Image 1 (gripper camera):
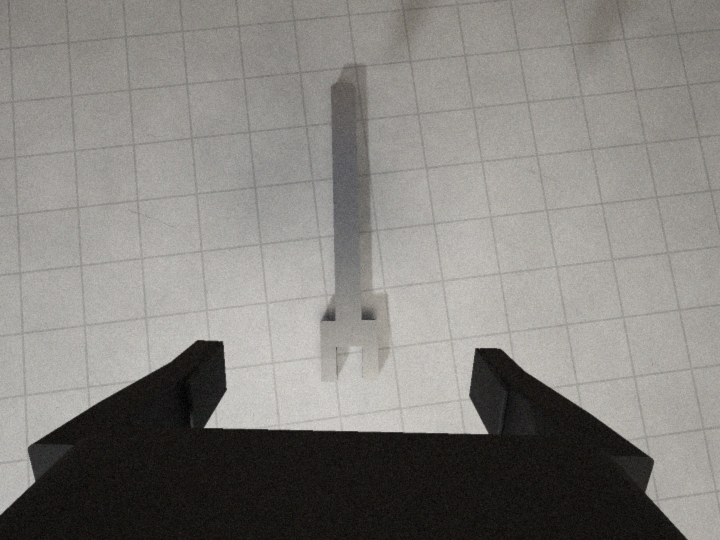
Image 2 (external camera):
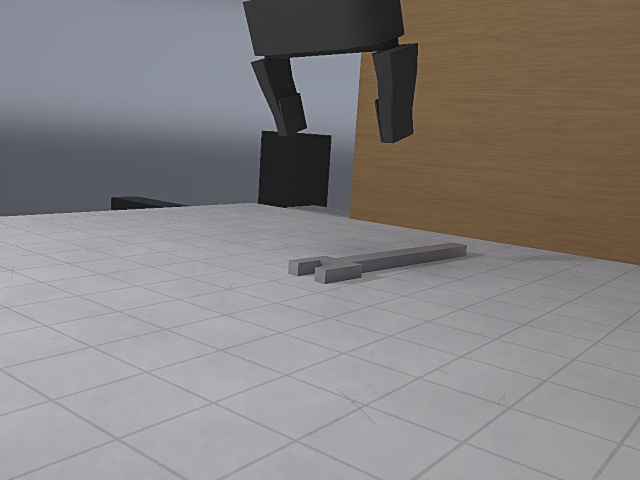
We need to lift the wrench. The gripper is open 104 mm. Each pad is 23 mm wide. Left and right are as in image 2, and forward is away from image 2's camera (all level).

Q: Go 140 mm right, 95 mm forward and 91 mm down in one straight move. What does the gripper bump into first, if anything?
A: Nothing
